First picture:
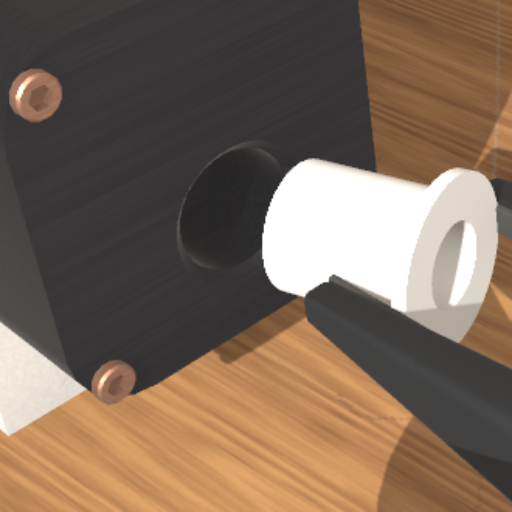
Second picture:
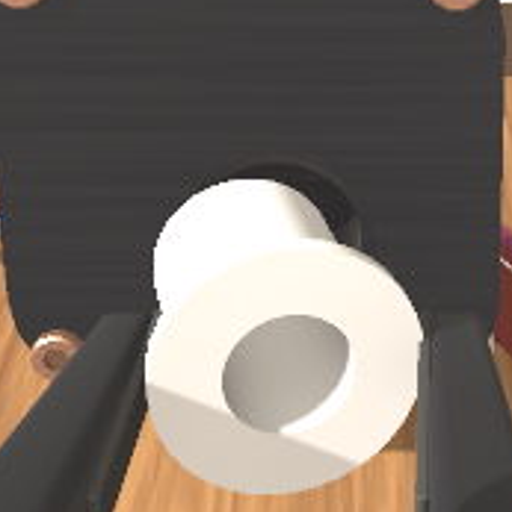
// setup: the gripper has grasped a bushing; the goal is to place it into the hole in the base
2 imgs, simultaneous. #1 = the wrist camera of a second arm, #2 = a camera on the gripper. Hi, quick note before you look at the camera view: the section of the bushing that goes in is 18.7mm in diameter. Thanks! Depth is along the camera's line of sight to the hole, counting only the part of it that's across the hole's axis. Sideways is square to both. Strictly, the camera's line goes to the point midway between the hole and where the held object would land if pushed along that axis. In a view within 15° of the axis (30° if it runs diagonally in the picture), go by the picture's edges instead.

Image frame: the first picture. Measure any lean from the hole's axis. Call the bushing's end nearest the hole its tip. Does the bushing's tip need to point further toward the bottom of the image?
No
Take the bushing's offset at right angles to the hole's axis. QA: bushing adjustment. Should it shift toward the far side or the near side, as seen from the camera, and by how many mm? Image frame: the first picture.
Far side, 6 mm
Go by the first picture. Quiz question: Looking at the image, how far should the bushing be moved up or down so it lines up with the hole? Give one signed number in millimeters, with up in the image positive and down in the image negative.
-3 mm
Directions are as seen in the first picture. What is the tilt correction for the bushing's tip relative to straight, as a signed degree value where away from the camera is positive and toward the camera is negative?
+10°
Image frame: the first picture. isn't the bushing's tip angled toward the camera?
yes
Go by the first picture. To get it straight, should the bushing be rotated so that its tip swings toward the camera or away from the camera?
Away from the camera
